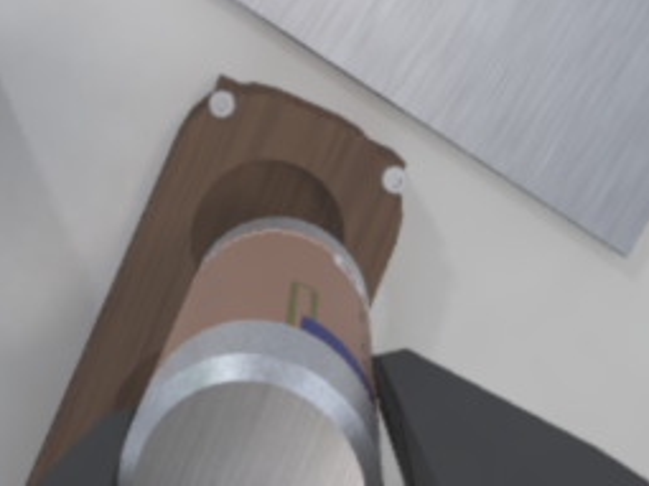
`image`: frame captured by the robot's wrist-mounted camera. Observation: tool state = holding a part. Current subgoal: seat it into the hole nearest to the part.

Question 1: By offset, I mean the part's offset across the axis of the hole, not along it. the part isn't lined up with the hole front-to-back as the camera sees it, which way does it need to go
forward, toward the camera

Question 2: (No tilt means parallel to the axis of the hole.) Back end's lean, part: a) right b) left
b
